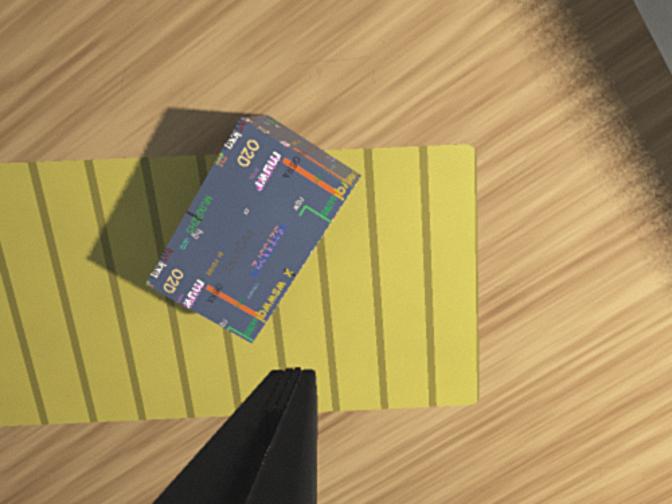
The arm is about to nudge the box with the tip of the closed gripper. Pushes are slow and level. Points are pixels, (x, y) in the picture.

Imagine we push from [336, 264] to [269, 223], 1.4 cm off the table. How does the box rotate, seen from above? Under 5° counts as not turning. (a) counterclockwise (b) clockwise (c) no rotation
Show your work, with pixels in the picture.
In the picture, it goes mostly left.
The center of mass is at [260, 226]. Projected to the push's height, it's at [265, 222].
The push's line passes through the center of mass.
Pushing left, through the center of mass, slides it with almost no turn.
Answer: c
